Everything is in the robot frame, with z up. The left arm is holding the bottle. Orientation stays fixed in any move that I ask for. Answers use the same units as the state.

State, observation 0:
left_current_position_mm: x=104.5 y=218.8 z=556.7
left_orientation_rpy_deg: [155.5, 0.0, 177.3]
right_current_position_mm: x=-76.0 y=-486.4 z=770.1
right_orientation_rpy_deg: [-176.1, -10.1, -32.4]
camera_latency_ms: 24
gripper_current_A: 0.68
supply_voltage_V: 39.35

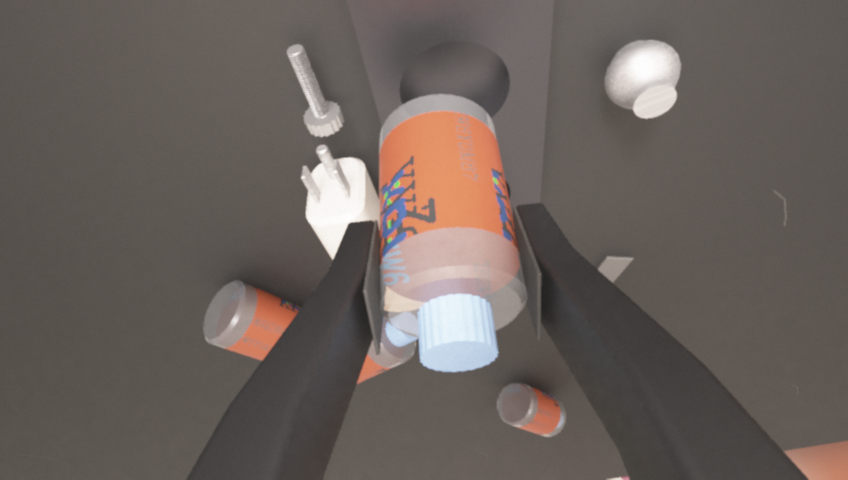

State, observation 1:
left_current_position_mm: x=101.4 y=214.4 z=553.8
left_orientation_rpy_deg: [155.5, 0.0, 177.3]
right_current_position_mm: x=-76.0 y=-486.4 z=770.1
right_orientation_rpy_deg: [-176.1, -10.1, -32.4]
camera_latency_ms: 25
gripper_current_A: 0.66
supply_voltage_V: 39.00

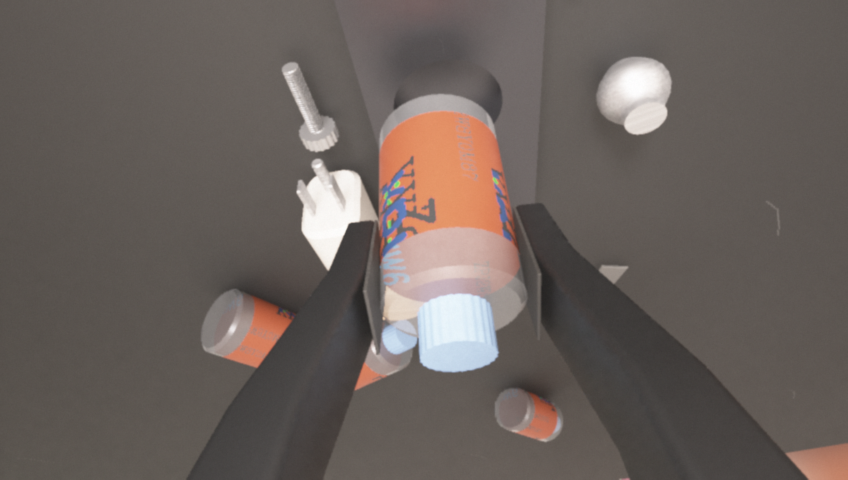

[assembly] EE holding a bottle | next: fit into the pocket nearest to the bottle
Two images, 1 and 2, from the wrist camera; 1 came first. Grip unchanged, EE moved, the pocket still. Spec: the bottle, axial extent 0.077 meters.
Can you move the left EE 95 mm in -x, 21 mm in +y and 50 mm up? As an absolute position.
x=6.4 y=235.4 z=603.8
